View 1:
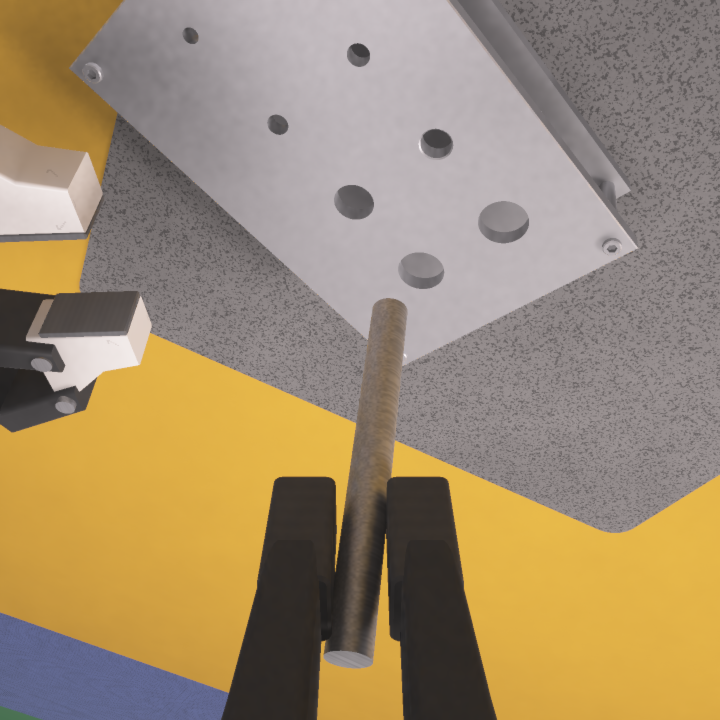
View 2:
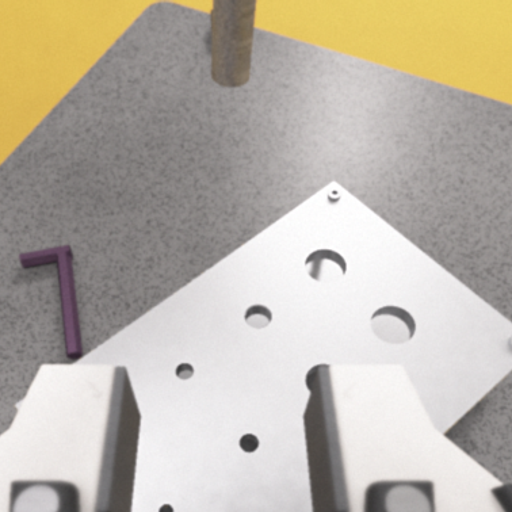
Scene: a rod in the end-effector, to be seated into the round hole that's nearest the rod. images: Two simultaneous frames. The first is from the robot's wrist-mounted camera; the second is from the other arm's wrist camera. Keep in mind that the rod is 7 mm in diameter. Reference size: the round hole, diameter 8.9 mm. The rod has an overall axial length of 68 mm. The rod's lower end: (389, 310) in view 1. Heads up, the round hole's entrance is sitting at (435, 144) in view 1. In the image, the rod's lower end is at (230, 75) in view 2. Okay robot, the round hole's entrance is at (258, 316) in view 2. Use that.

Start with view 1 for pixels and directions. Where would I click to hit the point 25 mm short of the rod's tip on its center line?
(377, 412)

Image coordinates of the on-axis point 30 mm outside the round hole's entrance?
(422, 204)

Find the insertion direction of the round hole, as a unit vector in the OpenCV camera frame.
[0.18, -0.71, 0.69]

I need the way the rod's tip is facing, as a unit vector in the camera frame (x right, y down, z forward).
[0.11, -0.76, 0.64]

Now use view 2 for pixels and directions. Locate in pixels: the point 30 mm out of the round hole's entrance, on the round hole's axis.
(263, 258)

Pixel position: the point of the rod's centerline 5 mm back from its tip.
(232, 44)

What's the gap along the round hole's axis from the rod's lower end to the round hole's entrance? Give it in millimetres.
80.4 mm

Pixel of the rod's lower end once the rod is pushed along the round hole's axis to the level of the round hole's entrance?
(232, 317)

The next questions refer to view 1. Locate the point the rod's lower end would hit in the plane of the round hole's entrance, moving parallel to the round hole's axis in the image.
(435, 115)

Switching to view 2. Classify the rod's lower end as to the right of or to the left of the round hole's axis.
left

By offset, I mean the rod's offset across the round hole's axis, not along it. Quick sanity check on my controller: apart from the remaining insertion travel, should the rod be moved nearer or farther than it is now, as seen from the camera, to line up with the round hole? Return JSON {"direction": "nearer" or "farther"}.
{"direction": "farther"}

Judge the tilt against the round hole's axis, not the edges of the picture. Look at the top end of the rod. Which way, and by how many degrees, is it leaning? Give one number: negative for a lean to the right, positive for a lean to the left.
-4°

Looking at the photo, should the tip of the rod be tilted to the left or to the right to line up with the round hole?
To the right.

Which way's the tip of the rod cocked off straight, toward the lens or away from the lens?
Toward

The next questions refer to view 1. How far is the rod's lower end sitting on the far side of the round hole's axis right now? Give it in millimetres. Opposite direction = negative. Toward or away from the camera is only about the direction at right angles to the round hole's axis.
-8.6

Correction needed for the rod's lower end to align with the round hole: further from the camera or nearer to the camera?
further
